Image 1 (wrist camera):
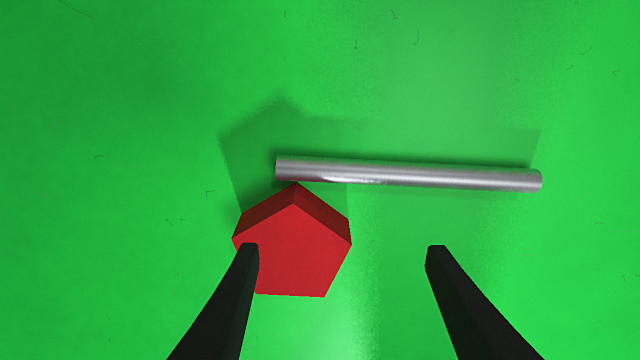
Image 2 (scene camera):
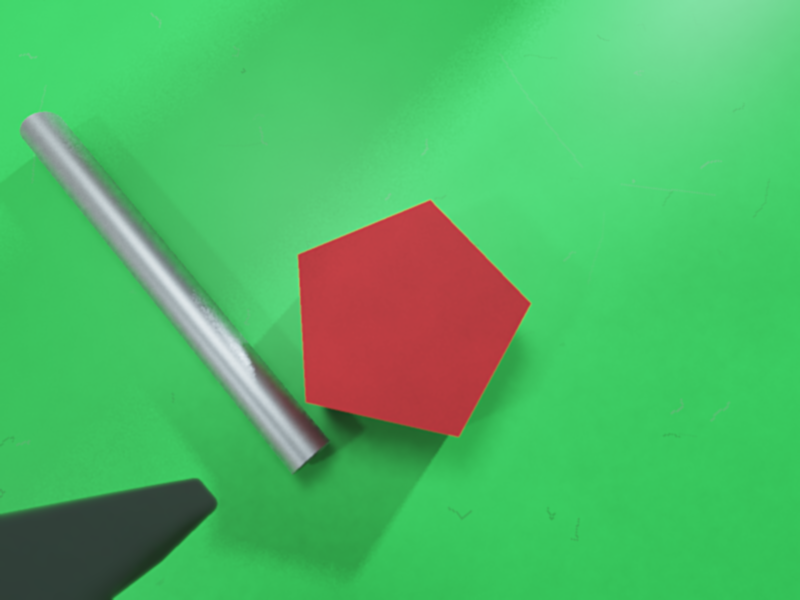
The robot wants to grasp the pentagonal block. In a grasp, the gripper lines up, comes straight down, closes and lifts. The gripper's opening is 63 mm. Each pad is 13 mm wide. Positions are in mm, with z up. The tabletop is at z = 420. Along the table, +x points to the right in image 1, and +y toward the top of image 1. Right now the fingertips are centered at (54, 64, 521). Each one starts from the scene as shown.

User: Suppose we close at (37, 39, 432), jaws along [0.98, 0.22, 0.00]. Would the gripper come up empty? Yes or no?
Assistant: Yes

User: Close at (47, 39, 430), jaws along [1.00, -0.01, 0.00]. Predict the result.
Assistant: A finger hits the pentagonal block on the way in.

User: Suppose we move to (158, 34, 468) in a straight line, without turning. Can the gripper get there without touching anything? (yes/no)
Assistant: yes

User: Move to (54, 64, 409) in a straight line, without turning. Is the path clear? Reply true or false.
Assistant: false

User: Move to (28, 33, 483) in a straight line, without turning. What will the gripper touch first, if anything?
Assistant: Nothing
